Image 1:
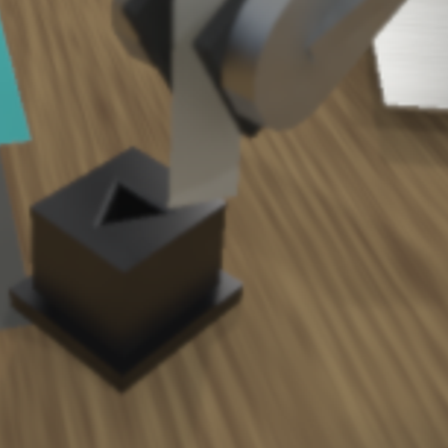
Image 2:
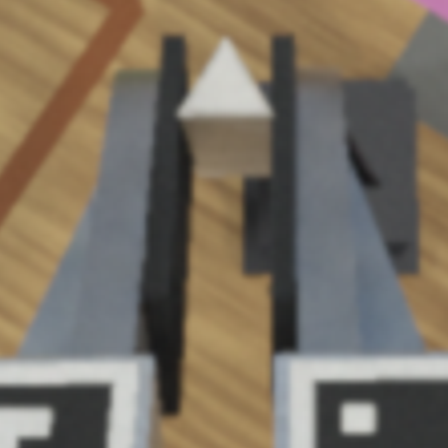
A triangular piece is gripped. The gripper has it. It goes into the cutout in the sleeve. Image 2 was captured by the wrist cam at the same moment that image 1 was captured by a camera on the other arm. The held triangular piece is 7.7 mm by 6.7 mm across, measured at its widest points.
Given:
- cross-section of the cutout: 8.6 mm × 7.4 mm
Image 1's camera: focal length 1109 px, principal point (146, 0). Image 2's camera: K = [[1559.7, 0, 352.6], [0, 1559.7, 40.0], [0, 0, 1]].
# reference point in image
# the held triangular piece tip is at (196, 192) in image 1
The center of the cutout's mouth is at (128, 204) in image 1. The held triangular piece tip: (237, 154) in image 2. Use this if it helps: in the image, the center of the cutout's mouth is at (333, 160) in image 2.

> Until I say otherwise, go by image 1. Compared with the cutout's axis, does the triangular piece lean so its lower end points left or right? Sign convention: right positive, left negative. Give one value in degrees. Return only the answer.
+1

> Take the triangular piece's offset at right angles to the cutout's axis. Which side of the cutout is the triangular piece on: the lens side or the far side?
the lens side

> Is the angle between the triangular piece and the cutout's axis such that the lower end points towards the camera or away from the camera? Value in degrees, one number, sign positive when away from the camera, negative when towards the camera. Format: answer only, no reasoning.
+1
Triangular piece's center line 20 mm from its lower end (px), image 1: (203, 35)
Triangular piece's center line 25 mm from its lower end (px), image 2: (227, 99)
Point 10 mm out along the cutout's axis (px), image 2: (336, 143)
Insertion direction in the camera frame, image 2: [-0.04, 0.24, 0.97]
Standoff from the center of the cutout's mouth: 7.0 mm
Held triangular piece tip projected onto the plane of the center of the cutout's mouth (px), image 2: (239, 166)
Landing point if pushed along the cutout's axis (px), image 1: (193, 241)

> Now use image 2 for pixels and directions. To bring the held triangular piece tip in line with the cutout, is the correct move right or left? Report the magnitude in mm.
Right, 9.8 mm

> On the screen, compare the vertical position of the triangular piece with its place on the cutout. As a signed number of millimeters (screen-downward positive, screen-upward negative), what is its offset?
+0.7 mm

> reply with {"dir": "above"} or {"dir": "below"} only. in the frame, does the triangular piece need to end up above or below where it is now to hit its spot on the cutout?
{"dir": "above"}
